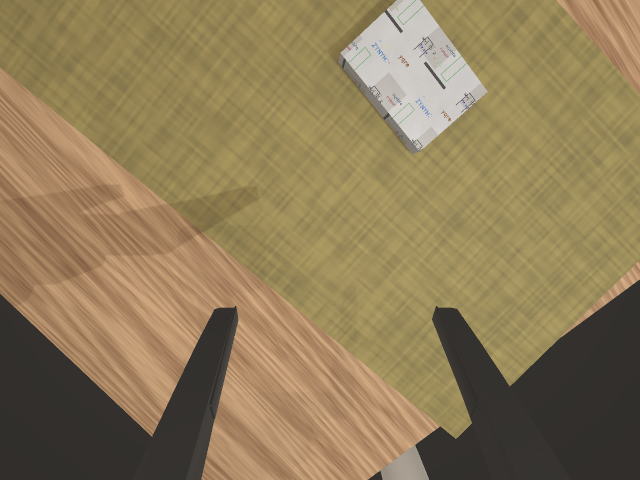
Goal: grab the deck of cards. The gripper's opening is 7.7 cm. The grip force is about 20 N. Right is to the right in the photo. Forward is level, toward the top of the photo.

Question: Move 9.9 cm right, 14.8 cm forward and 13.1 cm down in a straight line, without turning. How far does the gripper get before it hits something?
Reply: All the way
